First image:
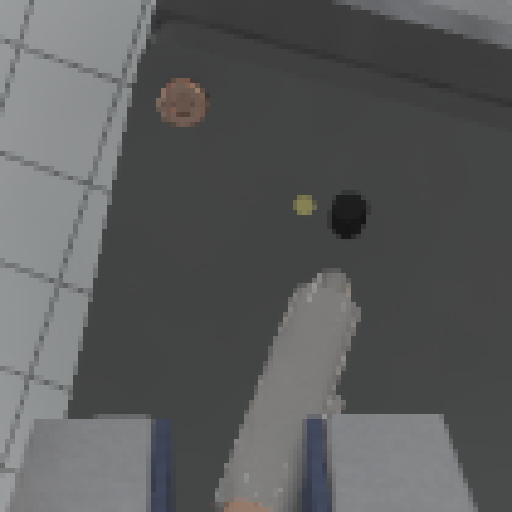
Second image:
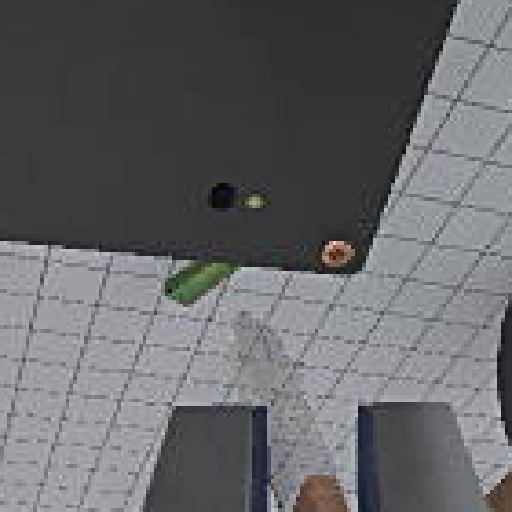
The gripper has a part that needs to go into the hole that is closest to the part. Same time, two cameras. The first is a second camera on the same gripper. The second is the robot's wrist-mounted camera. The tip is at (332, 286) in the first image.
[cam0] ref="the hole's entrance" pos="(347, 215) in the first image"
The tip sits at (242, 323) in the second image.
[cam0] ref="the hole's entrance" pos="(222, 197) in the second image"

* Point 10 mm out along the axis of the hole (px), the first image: (345, 246)
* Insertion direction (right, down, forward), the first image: [0.07, -0.47, 0.88]
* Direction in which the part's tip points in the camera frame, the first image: [0.21, -0.62, 0.75]
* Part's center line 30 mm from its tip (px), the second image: (296, 463)
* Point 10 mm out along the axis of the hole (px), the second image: (227, 242)
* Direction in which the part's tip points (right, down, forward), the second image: [-0.27, -0.64, 0.72]
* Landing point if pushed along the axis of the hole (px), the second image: (228, 203)
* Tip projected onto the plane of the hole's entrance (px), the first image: (340, 203)
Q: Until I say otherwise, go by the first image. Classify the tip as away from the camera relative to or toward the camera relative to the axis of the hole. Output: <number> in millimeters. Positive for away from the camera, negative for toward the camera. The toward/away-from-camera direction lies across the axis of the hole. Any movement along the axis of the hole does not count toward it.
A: -1.2
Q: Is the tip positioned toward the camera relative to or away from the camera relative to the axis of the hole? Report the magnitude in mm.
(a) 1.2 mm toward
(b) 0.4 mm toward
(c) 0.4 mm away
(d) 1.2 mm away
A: a
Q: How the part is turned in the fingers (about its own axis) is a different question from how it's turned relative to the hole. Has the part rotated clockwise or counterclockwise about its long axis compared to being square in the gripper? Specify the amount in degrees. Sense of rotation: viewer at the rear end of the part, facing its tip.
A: Can't tell exactly from this view: somewhere between 35 degrees clockwise and 7 degrees clockwise. A closer look or another angle would help.
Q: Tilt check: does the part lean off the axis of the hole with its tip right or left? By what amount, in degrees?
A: Right, 7 degrees
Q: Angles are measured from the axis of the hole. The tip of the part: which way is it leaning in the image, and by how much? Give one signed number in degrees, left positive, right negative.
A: -7°
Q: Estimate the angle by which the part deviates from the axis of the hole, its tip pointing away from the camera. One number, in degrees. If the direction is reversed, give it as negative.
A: -12
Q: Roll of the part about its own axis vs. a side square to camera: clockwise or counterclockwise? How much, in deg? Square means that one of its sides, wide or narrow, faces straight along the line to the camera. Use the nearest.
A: Hard to tell from this view: somewhere between 12 degrees clockwise and 16 degrees counterclockwise. A closer look or another angle would help.
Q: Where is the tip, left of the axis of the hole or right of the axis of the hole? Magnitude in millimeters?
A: Left, 0.9 mm
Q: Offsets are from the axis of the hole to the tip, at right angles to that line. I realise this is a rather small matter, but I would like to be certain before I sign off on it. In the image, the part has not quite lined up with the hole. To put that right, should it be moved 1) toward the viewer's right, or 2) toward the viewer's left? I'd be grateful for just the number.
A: 1
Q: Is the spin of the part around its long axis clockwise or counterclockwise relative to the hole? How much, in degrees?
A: Unclear from this view: somewhere between 18 degrees clockwise and 10 degrees counterclockwise. A closer look or another angle would help.
